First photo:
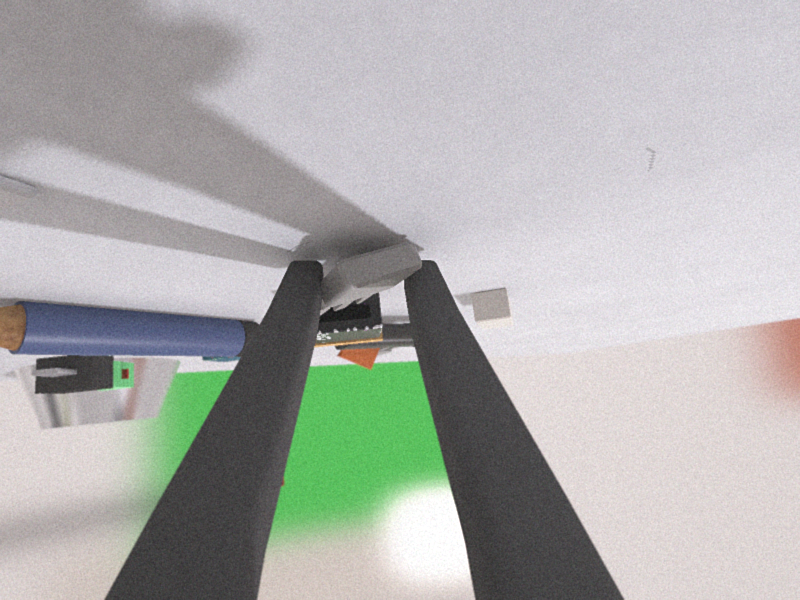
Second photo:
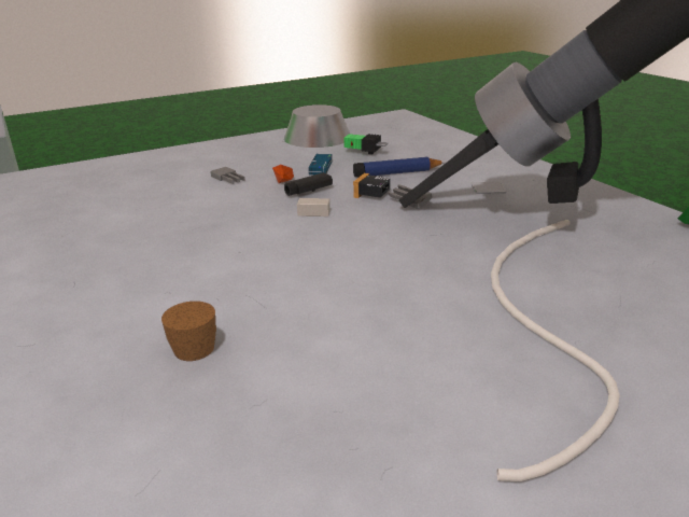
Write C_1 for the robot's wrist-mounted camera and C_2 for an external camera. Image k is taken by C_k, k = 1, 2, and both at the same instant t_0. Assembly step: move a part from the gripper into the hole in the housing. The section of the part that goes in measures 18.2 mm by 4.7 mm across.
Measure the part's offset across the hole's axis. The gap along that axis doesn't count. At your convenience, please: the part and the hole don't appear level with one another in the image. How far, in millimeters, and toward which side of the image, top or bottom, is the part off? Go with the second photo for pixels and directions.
Toward the bottom, 1 mm
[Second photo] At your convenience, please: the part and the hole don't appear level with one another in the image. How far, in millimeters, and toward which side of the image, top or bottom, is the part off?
Toward the bottom, 1 mm
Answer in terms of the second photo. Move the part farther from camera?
No
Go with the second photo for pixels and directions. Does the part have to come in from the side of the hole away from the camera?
Yes
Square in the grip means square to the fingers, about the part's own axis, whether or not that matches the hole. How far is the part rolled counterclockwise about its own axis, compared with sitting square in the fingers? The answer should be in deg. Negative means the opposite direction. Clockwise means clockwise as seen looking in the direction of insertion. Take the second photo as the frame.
21
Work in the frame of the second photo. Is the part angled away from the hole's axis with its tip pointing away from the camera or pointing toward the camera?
Away
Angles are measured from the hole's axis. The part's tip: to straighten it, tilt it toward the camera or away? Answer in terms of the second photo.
Toward, by 18°.
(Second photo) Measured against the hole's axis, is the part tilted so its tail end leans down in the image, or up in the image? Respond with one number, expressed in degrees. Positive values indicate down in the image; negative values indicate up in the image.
8
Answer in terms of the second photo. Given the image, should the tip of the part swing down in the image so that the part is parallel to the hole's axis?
Yes
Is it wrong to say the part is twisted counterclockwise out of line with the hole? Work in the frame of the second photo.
No
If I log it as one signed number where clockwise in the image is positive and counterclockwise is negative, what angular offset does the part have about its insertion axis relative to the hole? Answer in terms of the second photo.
-16°
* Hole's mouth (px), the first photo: [342, 312]
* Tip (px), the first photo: [336, 302]
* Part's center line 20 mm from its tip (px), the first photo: [355, 286]
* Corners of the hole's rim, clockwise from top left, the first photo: [313, 307], [369, 302], [370, 317], [314, 323]
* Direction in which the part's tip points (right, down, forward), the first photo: [-0.40, 0.24, 0.89]
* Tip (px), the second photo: [394, 190]
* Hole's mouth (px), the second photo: [385, 187]
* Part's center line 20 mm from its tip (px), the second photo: [409, 195]
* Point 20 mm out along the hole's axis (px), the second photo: [403, 190]
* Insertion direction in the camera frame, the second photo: [-0.90, -0.19, 0.40]
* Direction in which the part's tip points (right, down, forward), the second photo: [-0.70, -0.33, 0.63]
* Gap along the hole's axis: 9 mm
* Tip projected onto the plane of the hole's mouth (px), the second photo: [386, 189]
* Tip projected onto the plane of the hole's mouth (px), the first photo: [337, 308]
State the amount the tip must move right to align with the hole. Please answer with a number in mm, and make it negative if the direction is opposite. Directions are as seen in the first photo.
2
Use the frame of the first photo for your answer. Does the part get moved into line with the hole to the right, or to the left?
right
